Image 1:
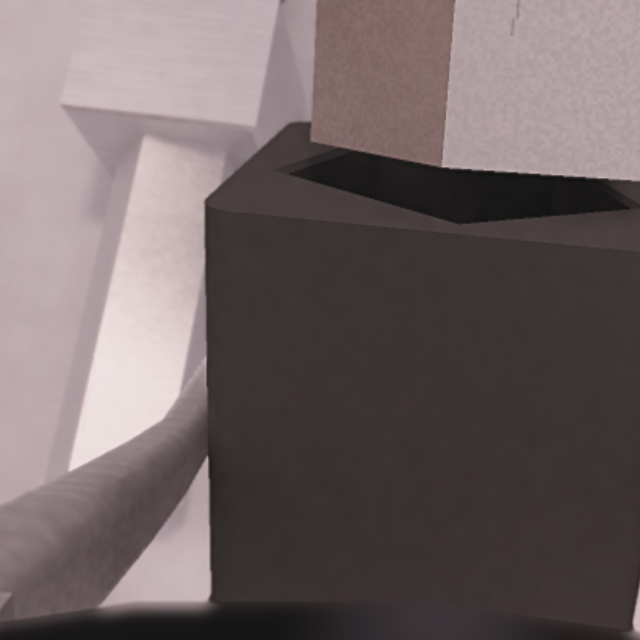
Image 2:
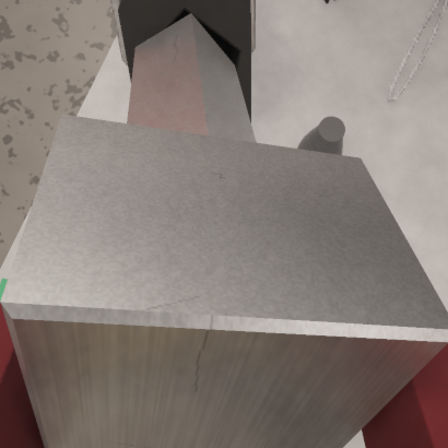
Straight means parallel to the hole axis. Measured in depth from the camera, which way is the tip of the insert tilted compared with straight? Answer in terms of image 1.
Toward the camera

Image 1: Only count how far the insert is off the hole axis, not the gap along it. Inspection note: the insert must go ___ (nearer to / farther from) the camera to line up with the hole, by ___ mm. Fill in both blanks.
Farther from, 1.0 mm

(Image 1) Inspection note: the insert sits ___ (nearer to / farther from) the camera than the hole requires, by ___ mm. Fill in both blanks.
Nearer to, 1.0 mm

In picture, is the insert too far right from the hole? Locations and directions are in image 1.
Yes

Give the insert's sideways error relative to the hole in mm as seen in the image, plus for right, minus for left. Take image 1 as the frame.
+2.2 mm
